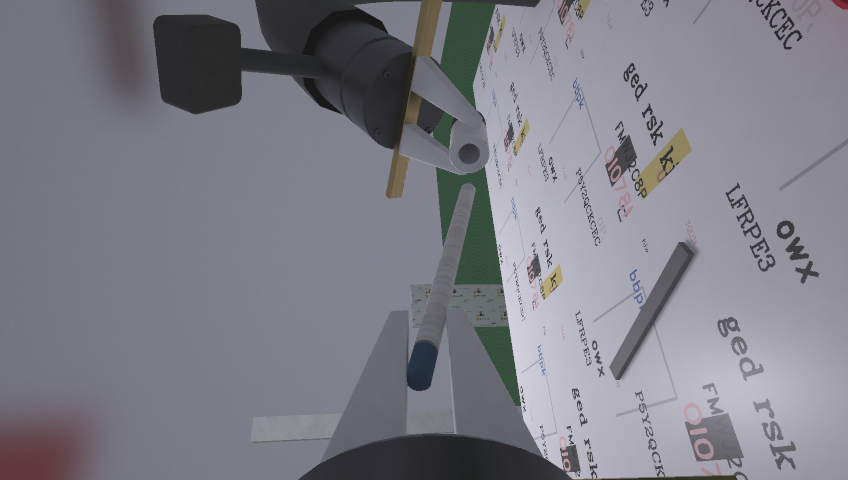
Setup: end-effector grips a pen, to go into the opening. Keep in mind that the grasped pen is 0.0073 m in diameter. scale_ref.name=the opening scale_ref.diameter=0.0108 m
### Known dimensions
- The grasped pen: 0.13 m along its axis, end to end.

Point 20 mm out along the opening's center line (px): (469,170)
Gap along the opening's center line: 4 mm
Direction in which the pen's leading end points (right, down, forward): [0.19, -0.52, 0.83]
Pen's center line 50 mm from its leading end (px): (457,231)
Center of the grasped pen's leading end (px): (470,182)
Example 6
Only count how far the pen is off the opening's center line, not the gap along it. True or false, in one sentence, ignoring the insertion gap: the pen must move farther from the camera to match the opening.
False, it must not move farther from the camera.
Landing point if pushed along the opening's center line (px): (470,178)
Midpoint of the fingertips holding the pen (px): (427,314)
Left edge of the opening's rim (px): (458,155)
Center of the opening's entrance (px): (469,154)
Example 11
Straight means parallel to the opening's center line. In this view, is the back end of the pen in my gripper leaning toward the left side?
Yes
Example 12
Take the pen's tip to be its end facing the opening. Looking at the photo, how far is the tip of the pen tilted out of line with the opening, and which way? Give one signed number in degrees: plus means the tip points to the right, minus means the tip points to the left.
6.8°
